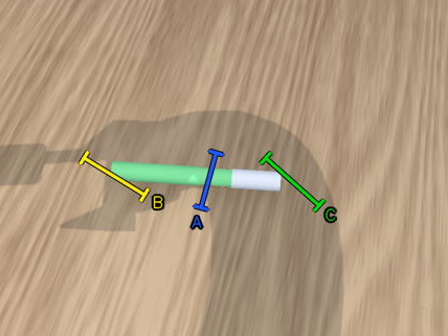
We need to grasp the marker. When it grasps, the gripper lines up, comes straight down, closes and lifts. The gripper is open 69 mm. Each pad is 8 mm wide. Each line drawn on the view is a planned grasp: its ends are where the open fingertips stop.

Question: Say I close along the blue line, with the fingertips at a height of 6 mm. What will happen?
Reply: It's held firmly, and lifts cleanly.
